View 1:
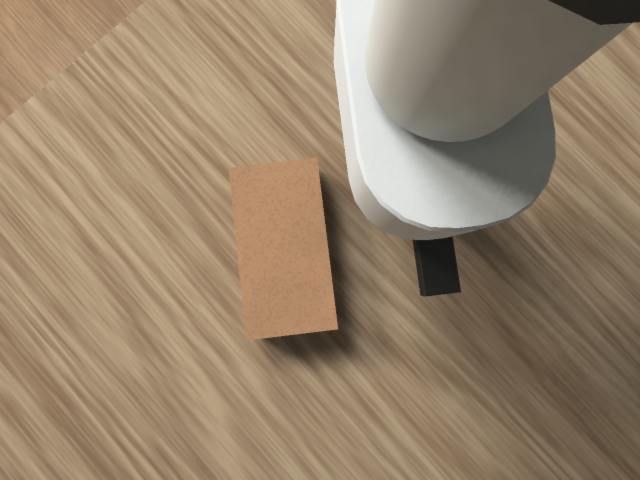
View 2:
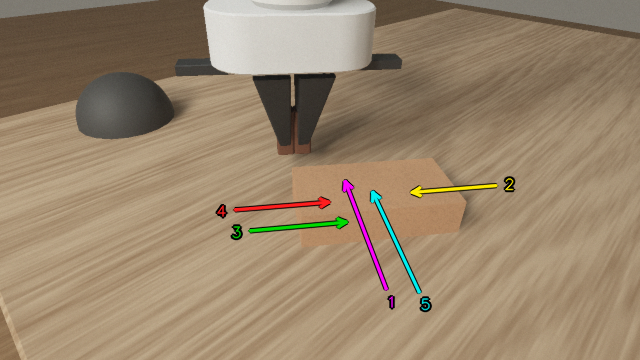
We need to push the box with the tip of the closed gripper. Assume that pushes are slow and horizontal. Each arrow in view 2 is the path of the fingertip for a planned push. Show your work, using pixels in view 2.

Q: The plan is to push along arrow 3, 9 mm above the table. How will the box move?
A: Center of mass: (372, 198)
Path: (250, 230) to (346, 222)
Looking along the push, its line passes 16 mm right of the center of mass.
Pushing on the right turns it counterclockwise.
Answer: It slides, and turns counterclockwise by about 15° (seen from above).
